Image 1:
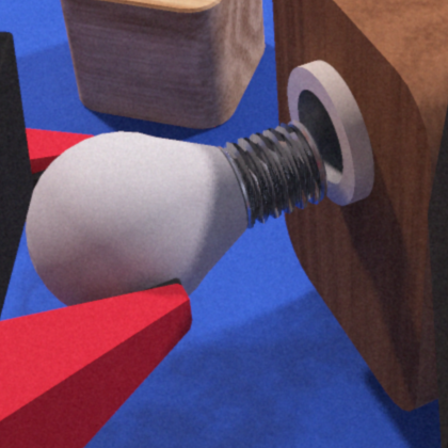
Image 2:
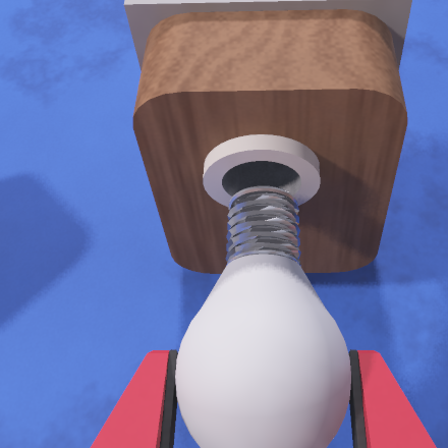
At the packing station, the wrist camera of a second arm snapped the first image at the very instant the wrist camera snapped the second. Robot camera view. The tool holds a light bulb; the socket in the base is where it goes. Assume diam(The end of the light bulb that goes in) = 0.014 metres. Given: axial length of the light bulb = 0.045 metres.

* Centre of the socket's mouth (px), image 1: (319, 136)
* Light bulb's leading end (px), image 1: (309, 159)
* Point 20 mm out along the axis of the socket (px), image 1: (201, 178)
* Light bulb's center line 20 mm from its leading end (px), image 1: (191, 202)
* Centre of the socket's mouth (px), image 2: (261, 183)
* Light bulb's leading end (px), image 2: (263, 202)
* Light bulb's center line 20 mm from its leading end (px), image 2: (263, 304)
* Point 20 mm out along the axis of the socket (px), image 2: (261, 283)
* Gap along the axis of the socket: 2.1 mm
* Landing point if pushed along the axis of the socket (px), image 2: (263, 193)
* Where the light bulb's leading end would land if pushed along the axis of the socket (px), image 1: (321, 155)
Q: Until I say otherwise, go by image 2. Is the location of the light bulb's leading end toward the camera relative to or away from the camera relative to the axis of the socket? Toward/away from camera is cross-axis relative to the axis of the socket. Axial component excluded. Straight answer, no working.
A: Away
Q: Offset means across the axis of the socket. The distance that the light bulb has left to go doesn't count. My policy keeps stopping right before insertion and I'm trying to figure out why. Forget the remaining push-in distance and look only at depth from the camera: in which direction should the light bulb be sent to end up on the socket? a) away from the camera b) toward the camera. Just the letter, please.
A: b
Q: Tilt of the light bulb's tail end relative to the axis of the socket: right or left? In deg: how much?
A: 0°
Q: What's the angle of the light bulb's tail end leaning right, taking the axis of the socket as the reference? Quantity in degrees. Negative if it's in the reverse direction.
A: 0
